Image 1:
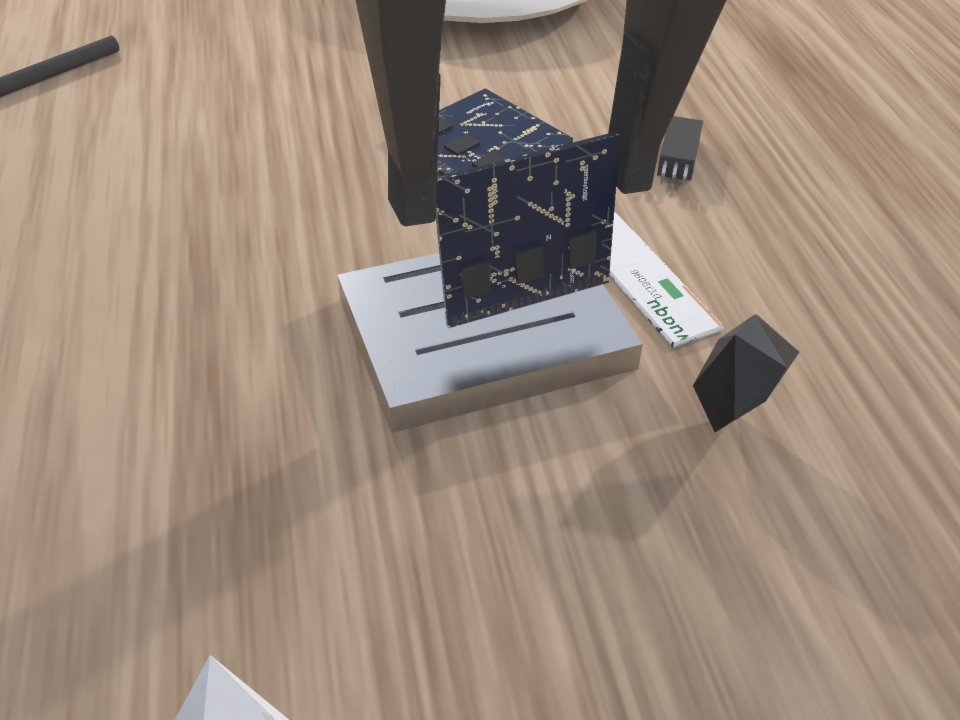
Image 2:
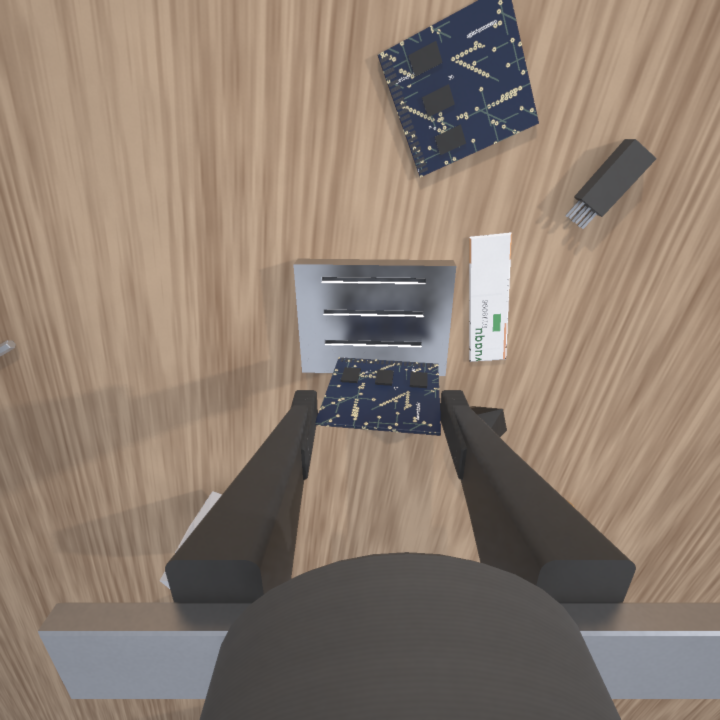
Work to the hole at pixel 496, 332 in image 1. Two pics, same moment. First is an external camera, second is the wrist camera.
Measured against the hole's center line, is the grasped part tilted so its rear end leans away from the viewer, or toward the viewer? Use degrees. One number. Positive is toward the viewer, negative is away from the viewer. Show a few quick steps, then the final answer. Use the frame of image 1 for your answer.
If it were straight, the grasped part would be seen about 48° from end-on
It's seen about 44° from end-on
Its rear end leans 48 - 44 = 4° toward the viewer, so its leading end points away from the viewer
Answer: 4

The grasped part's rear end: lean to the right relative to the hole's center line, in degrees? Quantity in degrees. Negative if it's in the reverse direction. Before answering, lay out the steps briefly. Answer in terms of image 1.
Leading end at x=528, y=303
30 mm back along its center line: x=528, y=214
If it were straight, that would be at x=534, y=209
The difference has a component of 6.4 px to the left
At about 4.24 px/mm, that's 6.4 / 4.24 = 1.5 mm
Its rear end leans asin(1.5 / 30) = 3° that way, so its leading end points to the right
Answer: -3

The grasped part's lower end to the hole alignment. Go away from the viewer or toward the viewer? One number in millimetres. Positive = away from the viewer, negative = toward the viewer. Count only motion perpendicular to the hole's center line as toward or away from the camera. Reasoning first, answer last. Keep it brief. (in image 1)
Image 1: leading end at x=528, y=303, hole at x=496, y=332
Image 2: leading end at x=387, y=361, hole at x=372, y=343
Let g be the gap along the axis, d the offset away from image 1's camera, and s the offset to the right in image 1
s ≈ 8.0 mm
In image 1 it looks 7.7 mm out along the axis: 0.72 g + 0.69 d - 0.01 s = 7.7
In image 2 it looks 7.5 mm out along the axis: 0.43 g - 0.86 d + 0.28 s = 7.5
Solving: g = 11.3 mm, d = -0.5 mm
Answer: 0.5
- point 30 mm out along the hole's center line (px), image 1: x=499, y=244
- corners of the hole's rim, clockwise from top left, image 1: x=415, y=349, x=572, y=311, x=575, y=316, x=417, y=354
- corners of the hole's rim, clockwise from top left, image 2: x=324, y=340, x=421, y=342, x=420, y=346, x=325, y=344
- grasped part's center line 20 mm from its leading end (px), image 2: x=383, y=386
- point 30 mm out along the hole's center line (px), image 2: x=369, y=375
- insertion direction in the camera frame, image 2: [0.07, -0.47, 0.88]
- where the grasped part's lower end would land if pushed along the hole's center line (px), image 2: x=388, y=350
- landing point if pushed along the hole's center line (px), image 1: x=526, y=335

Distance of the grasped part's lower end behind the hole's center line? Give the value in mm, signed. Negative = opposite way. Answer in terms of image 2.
3.3
